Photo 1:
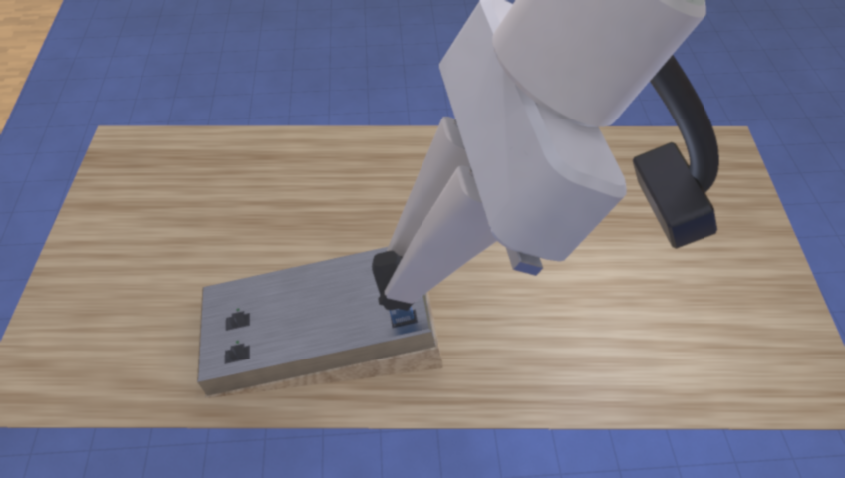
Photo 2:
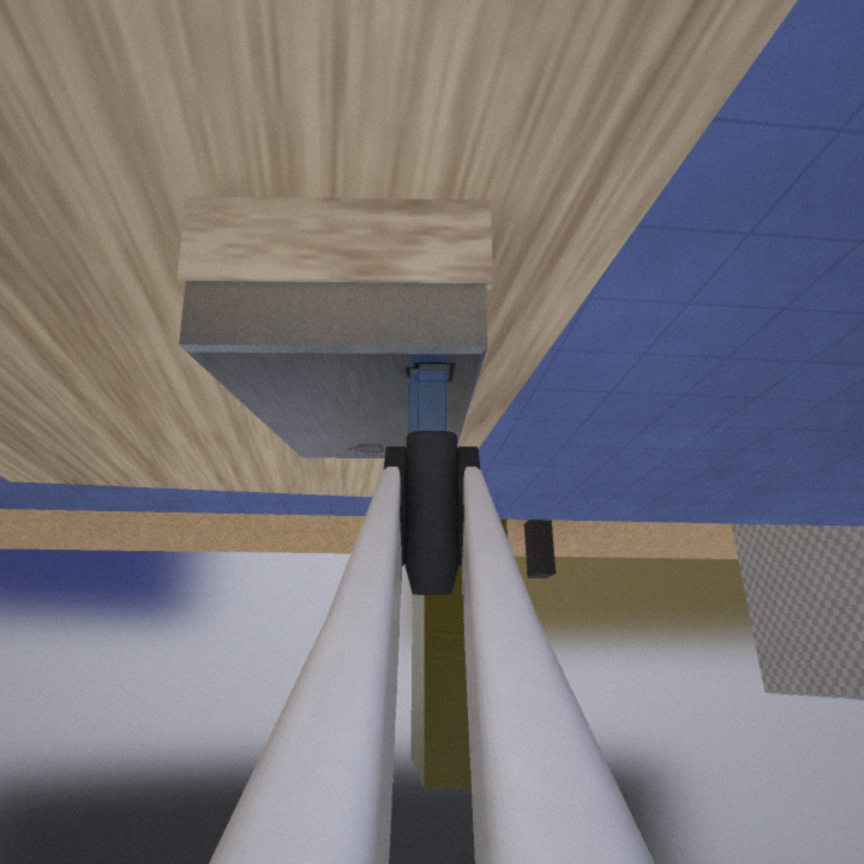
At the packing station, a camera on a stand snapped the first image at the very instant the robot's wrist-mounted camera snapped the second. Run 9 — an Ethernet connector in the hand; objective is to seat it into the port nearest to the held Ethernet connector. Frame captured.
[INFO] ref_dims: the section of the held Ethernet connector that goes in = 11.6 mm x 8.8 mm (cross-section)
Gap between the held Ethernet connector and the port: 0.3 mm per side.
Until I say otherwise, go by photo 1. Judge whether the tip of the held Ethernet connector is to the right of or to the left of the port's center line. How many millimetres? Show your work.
Tip at x=402, y=316, port at x=403, y=318
Gap along the axis ≈ 1.2 mm
Pushed straight in, it lands at x=402, y=317
Its miss has a component of 0.6 px left
Scale that way ≈ 1.82 px/mm
Offset = 0.6 / 1.82 = 0.3 mm
Answer: Left, 0.3 mm

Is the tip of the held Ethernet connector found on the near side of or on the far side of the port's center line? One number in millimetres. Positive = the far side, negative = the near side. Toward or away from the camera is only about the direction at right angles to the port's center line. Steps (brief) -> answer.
Photo 1: tip at x=402, y=316, port at x=403, y=318
Photo 2: tip at x=432, y=377, port at x=434, y=372
Let g be the gap along the axis, d the offset away from photo 1's camera, and s the offset to the right in photo 1
s ≈ -0.3 mm
In photo 1 it looks 1.2 mm out along the axis: 0.6 g + 0.8 d = 1.2
In photo 2 it looks 1.2 mm out along the axis: 0.95 g + 0.03 d - 0.32 s = 1.2
Solving: g = 1.1 mm, d = 0.6 mm
Answer: 0.6

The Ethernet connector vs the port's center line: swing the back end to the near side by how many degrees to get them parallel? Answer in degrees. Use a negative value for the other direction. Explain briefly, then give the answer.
Tip at x=402, y=316
50 mm back along its center line: x=385, y=259
If it were straight, that would be at x=385, y=259
The difference has a component of 0.0 px to the far side
At about 1.49 px/mm, that's 0.0 / 1.49 = 0.0 mm
Its back end leans asin(0.0 / 50) = 0° that way
Answer: 0

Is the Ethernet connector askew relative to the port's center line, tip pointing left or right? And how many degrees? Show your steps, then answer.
Tip at x=402, y=316
50 mm back along its center line: x=385, y=259
If it were straight, that would be at x=385, y=259
The difference has a component of 0.0 px left
At about 1.99 px/mm, that's 0.0 / 1.99 = 0.0 mm
Its back end leans asin(0.0 / 50) = 0° that way
Answer: 0°
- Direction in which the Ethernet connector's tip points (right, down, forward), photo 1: [0.16, 0.65, 0.74]
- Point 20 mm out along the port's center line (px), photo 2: x=434, y=453
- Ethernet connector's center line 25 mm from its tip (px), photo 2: x=432, y=479
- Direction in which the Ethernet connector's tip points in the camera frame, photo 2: [0.00, -0.97, 0.22]
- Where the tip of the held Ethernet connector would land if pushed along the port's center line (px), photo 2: x=432, y=373

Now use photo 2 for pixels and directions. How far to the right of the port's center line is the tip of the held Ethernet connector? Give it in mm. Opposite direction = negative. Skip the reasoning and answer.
-0.6

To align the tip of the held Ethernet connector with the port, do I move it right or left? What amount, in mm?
Right, 0.6 mm
